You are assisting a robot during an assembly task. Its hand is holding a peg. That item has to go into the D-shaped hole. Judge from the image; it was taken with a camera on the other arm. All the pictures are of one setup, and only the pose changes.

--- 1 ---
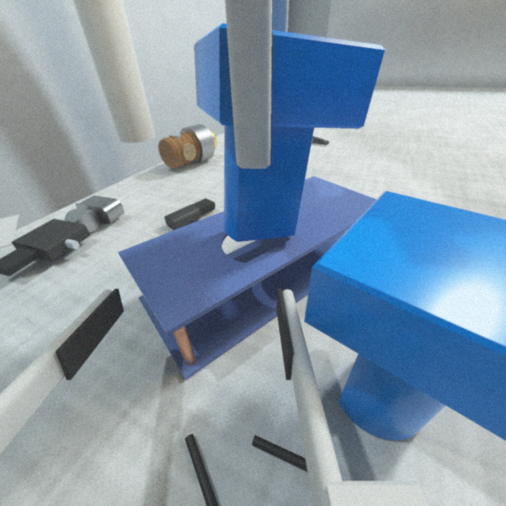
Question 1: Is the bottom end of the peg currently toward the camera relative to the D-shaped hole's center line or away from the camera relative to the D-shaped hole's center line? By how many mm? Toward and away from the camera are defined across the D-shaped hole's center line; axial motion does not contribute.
Away, 2 mm
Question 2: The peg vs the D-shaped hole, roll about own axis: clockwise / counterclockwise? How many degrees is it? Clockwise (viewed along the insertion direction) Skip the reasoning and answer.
Clockwise, 21°

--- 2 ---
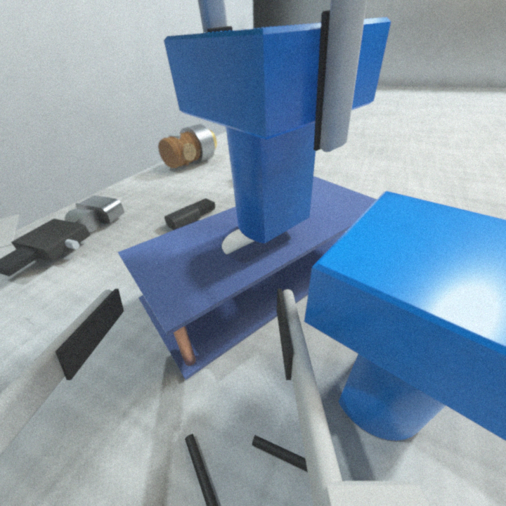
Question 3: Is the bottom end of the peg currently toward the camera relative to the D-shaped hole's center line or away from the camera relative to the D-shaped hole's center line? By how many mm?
Away, 3 mm
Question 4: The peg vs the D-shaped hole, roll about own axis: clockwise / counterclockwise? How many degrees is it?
Counterclockwise, 1°

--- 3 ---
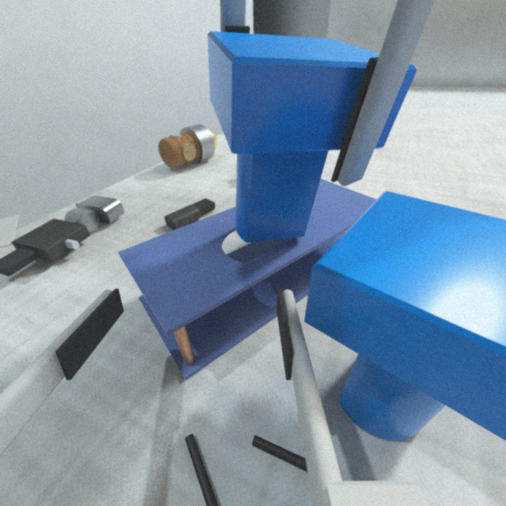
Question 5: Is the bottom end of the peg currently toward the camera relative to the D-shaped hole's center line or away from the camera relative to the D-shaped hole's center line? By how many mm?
Away, 4 mm
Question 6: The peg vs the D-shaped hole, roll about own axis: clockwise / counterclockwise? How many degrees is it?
Clockwise, 25°

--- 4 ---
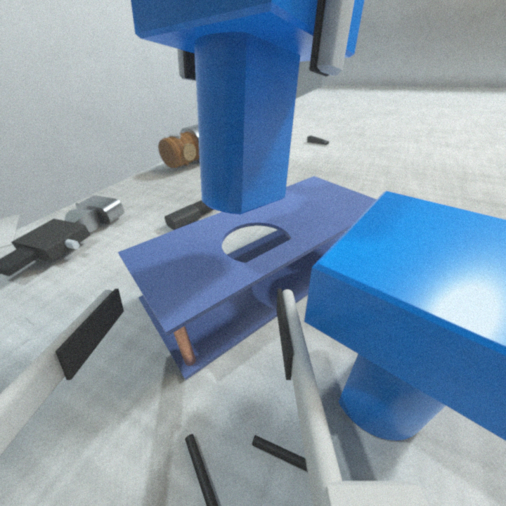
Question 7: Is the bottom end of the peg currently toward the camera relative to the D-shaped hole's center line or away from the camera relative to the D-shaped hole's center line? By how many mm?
Toward, 10 mm
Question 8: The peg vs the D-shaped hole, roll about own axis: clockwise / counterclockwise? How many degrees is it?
Counterclockwise, 14°

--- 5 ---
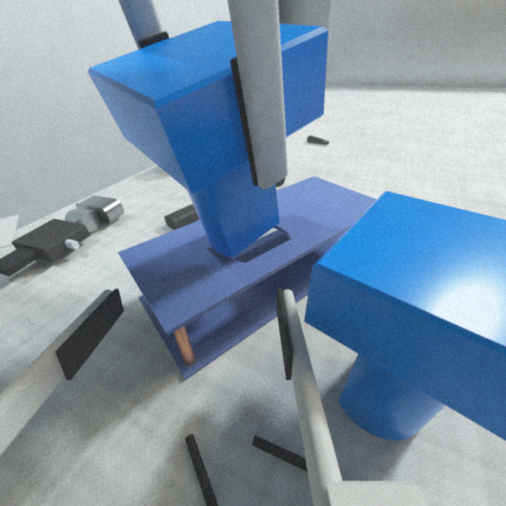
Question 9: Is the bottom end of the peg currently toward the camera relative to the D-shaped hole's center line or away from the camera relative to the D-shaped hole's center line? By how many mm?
0 mm
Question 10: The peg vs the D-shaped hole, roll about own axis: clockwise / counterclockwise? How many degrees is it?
0°
